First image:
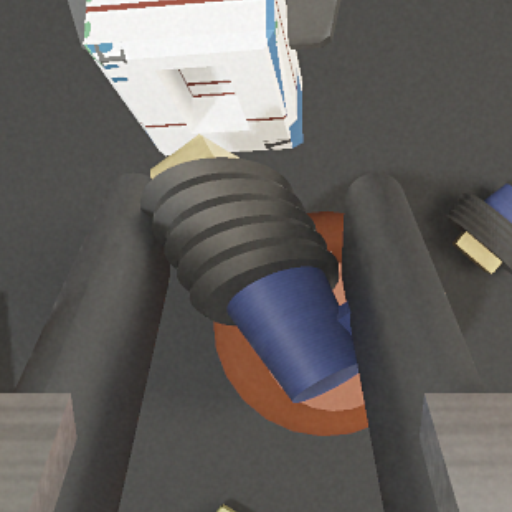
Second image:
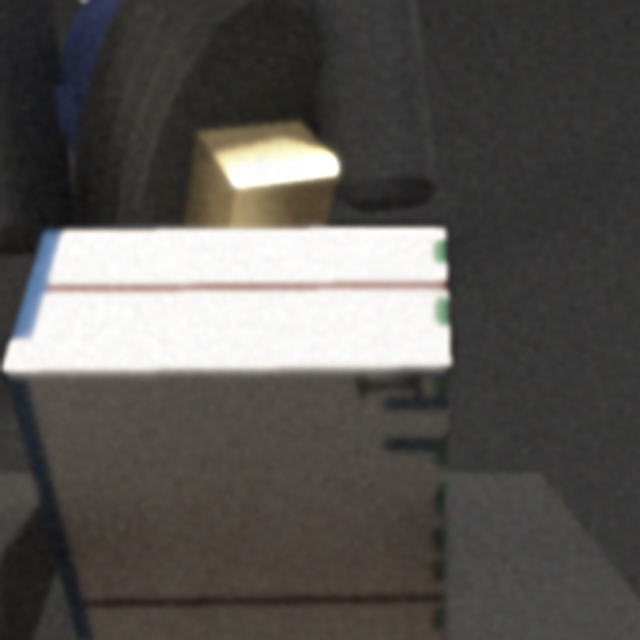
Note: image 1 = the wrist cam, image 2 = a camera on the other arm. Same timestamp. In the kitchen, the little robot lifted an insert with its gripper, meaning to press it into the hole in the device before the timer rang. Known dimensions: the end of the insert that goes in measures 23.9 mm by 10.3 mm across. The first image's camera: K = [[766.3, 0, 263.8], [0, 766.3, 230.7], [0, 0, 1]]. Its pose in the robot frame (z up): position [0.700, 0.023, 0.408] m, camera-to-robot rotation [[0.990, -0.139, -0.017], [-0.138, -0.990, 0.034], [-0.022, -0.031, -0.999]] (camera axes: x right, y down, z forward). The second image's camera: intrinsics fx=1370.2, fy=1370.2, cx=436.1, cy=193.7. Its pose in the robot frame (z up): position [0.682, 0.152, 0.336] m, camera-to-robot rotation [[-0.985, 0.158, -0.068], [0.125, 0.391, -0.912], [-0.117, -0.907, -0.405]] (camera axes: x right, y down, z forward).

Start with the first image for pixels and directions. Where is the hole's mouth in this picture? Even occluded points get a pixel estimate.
(206, 102)

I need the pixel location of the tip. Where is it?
(204, 167)

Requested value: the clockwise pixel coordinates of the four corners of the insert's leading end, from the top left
(150, 170), (199, 133), (251, 165), (209, 196)

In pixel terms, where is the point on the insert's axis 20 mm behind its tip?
(262, 266)

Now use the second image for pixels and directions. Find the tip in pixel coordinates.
(269, 284)

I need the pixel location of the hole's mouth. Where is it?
(258, 380)

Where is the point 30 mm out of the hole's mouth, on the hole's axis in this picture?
(281, 163)

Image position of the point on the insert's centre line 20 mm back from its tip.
(184, 171)

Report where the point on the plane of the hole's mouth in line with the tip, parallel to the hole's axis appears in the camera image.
(259, 381)

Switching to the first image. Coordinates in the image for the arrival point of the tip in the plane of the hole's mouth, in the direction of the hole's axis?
(206, 102)

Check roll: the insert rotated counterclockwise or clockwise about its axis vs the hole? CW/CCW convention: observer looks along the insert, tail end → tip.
counterclockwise

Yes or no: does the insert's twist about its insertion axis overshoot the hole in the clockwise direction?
No

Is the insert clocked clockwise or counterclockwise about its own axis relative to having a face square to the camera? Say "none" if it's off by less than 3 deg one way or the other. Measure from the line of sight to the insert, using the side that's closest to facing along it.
counterclockwise

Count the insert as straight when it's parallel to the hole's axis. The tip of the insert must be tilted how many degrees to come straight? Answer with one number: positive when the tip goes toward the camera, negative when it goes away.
+6°

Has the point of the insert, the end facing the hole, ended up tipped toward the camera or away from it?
Away from it

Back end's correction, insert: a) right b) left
b

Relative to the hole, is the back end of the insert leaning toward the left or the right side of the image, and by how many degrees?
Toward the right side, 29 degrees

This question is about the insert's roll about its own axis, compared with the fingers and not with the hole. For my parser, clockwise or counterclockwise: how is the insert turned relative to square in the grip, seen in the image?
counterclockwise

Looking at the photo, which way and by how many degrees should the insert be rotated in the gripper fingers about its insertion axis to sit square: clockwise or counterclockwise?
clockwise, 23°

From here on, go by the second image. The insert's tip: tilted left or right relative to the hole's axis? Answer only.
right
